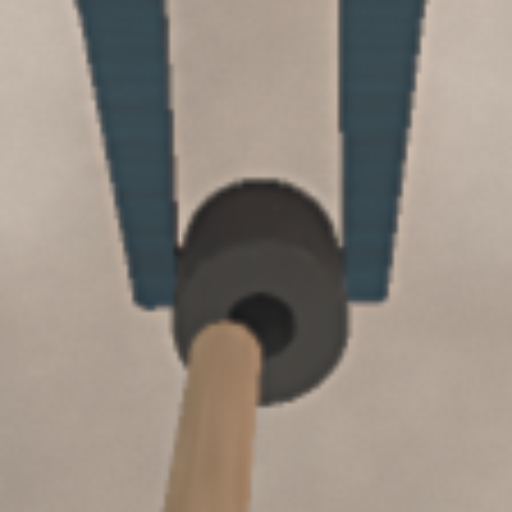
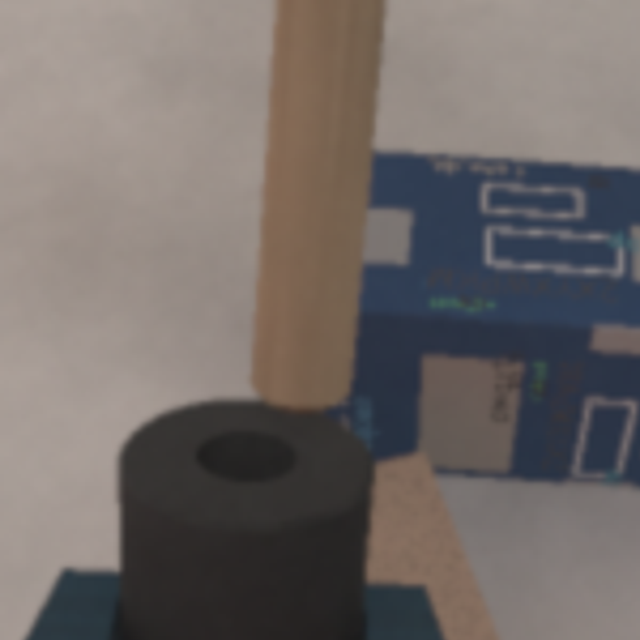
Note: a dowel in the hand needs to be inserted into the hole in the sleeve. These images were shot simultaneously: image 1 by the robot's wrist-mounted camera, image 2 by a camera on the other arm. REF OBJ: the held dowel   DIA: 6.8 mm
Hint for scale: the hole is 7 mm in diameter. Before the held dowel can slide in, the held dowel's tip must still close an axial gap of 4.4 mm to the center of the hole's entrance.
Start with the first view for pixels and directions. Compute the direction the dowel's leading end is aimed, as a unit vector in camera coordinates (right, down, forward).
[0.06, -0.40, 0.91]
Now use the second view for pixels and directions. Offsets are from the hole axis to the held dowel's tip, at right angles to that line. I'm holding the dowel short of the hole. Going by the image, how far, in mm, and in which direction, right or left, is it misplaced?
3.4 mm, right
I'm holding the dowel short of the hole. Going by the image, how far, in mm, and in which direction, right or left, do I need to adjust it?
3.4 mm, left
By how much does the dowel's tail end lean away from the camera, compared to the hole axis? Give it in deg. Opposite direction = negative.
+1
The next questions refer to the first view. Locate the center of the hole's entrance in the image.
[260, 326]
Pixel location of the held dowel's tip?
[225, 351]
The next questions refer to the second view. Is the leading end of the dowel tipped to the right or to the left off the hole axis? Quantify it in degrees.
left, 2°
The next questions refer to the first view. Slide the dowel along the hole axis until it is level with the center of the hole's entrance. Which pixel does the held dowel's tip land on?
[226, 334]
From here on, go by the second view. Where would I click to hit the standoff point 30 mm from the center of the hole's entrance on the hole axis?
[261, 25]
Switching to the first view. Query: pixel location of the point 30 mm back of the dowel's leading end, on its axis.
[207, 500]
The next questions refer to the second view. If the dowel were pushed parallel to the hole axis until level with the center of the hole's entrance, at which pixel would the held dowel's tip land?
[296, 452]
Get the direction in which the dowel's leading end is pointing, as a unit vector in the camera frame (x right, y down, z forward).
[-0.06, 0.89, 0.45]
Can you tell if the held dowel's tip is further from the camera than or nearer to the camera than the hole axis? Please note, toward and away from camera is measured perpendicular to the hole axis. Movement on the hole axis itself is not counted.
further
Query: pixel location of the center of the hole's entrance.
[247, 456]
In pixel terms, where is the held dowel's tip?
[299, 395]
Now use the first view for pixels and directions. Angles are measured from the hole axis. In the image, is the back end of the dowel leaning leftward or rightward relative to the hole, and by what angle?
Leftward, 2°
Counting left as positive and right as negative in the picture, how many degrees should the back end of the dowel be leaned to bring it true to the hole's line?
-2°
